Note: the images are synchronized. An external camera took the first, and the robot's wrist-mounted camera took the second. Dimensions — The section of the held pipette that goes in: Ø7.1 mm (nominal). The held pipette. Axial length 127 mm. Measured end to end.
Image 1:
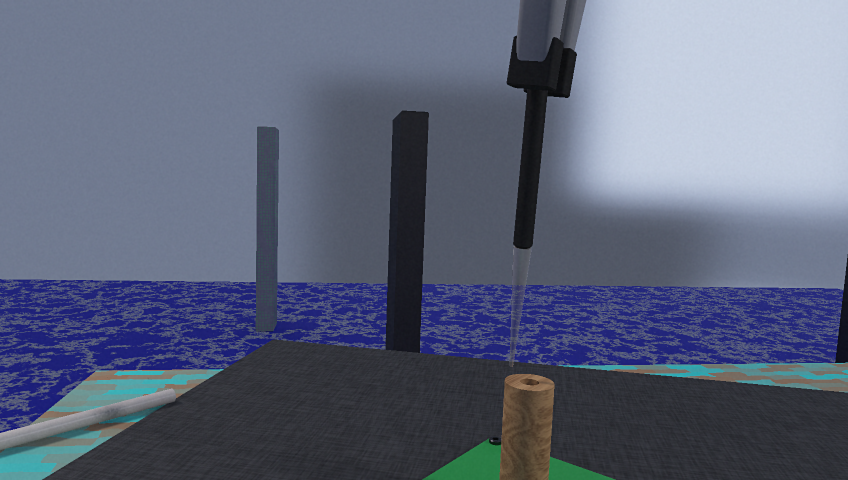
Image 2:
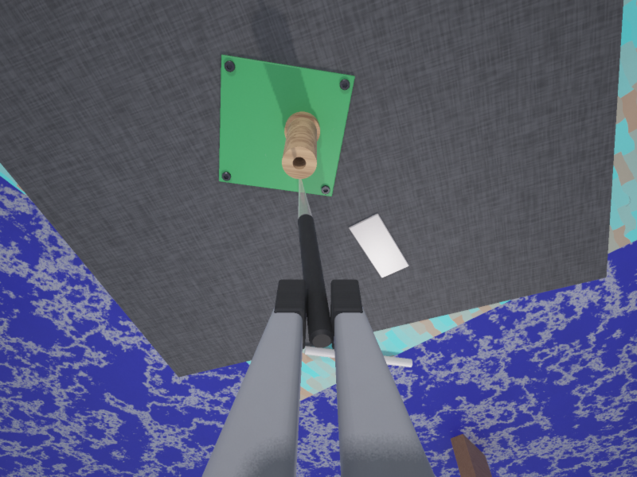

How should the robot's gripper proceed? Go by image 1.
Tilt the held pipette's back end 2° left and 6° farther from the camera, pivoting on its leading end. Shift the held pipette 0.0076 m right and 0.0020 m closer to the camera. Then guide it straight in.
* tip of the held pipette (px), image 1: x=511, y=366
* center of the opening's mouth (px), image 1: x=529, y=381
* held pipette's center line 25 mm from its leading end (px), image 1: x=516, y=307
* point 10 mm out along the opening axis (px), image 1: x=530, y=357
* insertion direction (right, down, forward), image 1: [-0.04, 0.99, 0.11]
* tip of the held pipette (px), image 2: x=300, y=179
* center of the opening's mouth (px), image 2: x=299, y=163
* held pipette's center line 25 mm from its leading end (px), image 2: x=302, y=198
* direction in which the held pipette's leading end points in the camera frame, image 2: [-0.09, -0.50, 0.86]
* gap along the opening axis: 0.0050 m
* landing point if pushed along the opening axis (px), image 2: x=300, y=175
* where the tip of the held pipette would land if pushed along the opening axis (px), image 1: x=510, y=378
